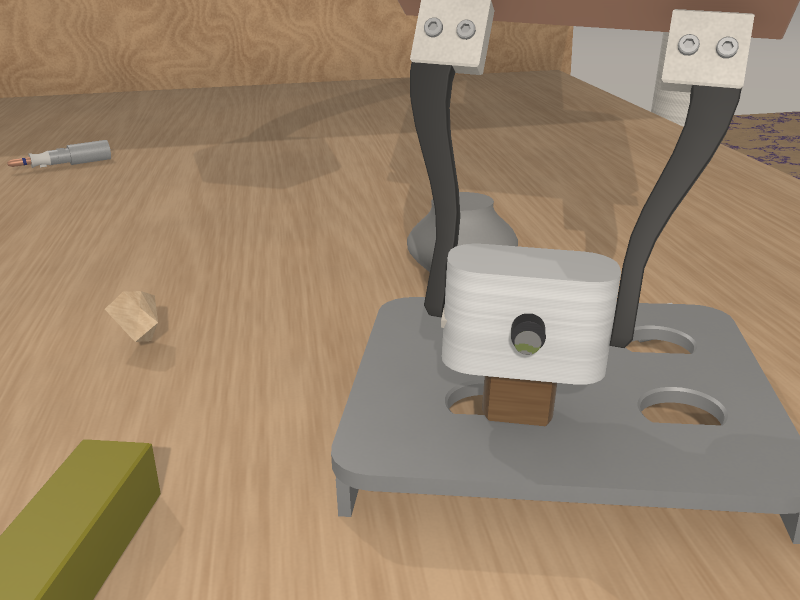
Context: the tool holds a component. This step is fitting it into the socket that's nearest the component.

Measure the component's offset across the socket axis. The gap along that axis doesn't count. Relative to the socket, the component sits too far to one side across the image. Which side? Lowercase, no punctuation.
right

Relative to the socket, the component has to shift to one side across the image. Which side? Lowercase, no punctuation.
left

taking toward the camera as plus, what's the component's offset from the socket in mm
+6.0 mm

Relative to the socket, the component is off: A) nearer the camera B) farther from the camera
A

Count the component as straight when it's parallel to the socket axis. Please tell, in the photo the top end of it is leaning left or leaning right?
right
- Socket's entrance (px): [486, 400]
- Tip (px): [517, 413]
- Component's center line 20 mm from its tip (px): [525, 338]
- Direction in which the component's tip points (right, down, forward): [-0.03, 0.91, 0.41]
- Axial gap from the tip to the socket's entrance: 0.6 mm
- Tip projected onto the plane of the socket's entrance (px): [517, 415]
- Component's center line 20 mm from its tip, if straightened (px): [520, 338]
